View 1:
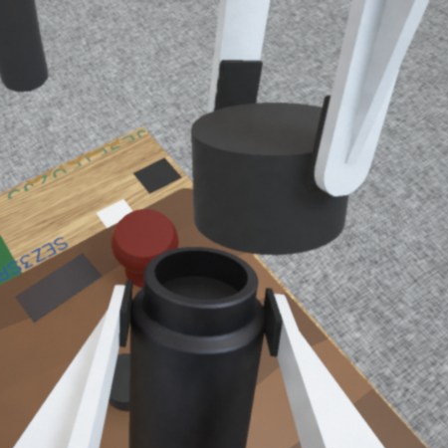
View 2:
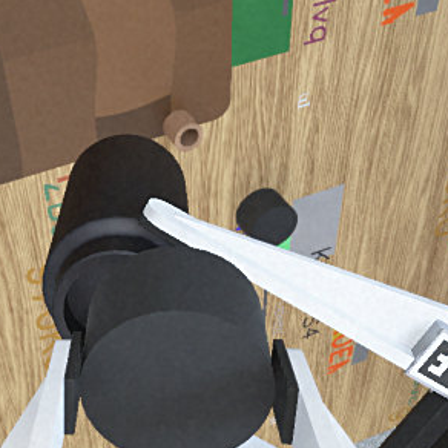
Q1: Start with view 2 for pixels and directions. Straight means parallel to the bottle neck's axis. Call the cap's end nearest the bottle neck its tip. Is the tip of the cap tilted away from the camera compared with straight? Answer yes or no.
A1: no

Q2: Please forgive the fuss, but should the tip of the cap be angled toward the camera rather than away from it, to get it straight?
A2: No

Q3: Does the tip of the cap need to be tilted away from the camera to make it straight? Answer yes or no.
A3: yes

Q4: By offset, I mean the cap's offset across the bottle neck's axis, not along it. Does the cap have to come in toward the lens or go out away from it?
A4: out

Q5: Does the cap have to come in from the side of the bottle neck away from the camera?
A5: No

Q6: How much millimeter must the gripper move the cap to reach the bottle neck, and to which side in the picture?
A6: 15 mm to the left
